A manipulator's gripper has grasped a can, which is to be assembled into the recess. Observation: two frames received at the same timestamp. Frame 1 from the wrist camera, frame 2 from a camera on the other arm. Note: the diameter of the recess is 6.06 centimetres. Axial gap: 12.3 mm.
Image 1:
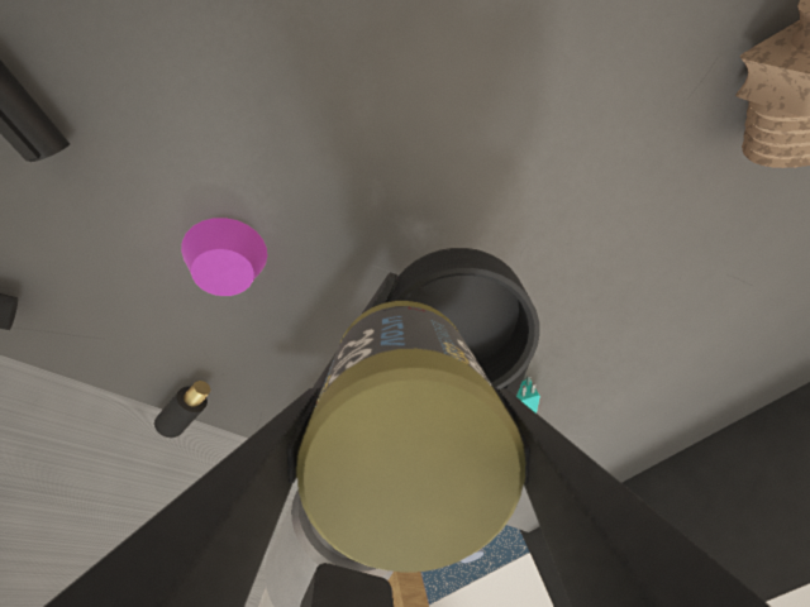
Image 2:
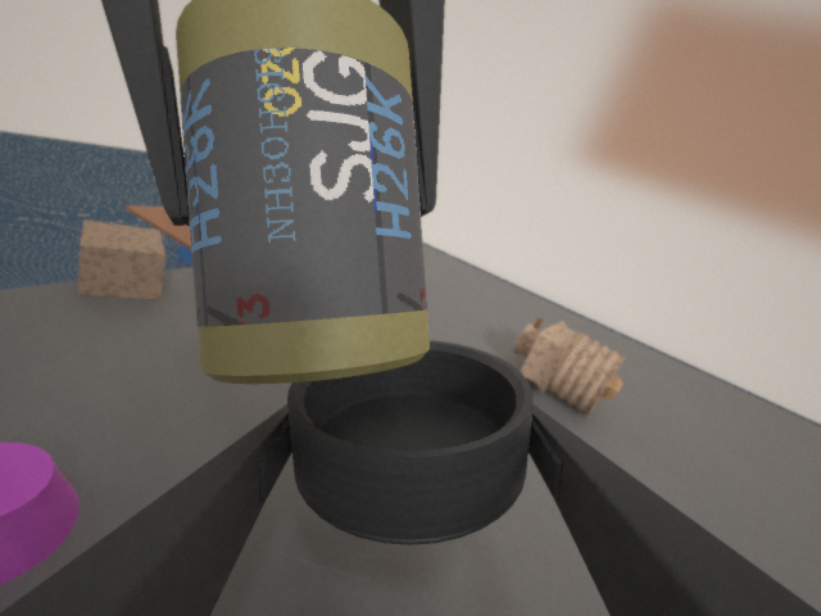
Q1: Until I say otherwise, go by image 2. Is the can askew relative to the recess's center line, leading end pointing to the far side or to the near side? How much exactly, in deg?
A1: near side, 16 degrees

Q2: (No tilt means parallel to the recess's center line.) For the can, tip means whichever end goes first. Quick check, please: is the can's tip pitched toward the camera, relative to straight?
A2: Yes

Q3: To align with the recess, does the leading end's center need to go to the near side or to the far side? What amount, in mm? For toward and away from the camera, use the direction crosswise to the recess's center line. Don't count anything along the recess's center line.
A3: far side, 11.4 mm

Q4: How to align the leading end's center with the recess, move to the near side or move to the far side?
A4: far side
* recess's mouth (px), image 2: (410, 382)
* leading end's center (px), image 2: (322, 363)
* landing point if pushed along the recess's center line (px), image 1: (402, 346)
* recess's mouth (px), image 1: (460, 339)
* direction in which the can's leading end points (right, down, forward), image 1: [-0.04, -0.20, 0.98]
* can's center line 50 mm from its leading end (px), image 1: (407, 422)
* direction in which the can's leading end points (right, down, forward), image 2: [0.07, 1.00, 0.01]
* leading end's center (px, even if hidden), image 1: (401, 363)
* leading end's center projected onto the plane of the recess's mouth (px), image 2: (325, 406)

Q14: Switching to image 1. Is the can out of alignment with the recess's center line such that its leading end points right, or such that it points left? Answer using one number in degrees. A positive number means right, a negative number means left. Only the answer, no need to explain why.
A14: -4
